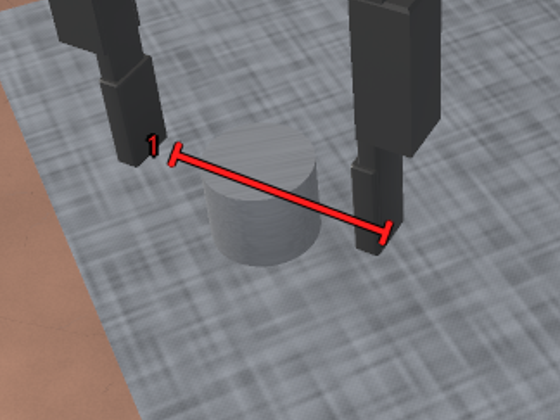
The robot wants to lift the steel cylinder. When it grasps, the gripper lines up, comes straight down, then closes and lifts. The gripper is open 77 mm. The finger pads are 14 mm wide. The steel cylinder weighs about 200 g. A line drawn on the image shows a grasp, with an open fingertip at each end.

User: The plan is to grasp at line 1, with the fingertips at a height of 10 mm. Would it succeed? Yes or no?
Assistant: Yes
